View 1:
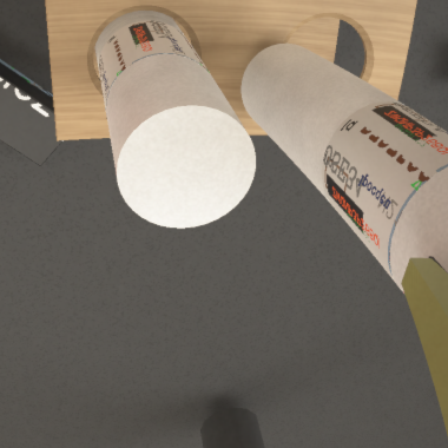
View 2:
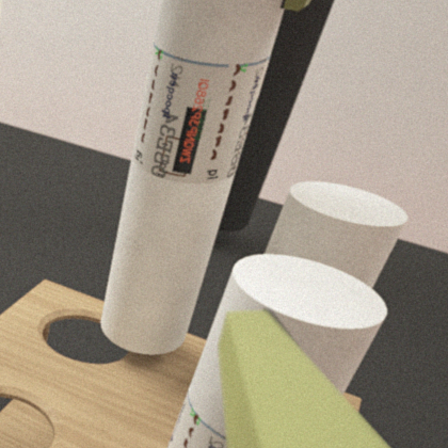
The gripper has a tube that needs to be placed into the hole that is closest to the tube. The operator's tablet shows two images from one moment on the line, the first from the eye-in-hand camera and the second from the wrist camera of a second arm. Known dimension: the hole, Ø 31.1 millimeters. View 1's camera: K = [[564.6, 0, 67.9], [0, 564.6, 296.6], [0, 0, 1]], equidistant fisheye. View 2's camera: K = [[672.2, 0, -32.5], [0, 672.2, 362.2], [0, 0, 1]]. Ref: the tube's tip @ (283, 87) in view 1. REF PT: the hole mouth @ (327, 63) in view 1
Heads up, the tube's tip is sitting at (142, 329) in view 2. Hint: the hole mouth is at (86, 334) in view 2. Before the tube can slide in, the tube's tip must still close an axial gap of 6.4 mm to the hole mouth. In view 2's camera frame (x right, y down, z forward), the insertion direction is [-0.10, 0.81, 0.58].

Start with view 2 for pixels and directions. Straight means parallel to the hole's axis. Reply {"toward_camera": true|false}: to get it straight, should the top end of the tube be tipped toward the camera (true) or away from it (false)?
{"toward_camera": false}
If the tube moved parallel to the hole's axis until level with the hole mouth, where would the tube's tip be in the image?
(137, 344)
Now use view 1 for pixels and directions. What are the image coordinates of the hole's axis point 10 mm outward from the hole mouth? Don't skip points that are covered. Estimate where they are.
(339, 75)
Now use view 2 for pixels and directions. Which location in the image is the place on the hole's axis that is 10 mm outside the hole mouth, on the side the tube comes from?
(92, 310)
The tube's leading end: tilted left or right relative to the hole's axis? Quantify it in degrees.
right, 3 deg
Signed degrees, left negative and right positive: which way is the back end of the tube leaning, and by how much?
-3°
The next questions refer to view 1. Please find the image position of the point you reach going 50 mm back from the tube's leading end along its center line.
(356, 144)
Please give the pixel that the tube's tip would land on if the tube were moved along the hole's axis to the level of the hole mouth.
(277, 79)
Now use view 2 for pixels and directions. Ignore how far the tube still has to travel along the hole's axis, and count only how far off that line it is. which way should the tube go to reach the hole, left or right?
left
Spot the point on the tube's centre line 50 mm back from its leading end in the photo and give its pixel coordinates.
(174, 197)
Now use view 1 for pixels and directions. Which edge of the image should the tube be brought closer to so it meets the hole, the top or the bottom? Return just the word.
top
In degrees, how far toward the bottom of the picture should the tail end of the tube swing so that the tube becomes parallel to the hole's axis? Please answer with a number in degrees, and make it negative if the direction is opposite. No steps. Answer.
+7
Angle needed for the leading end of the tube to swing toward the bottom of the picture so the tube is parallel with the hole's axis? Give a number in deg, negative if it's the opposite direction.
-7
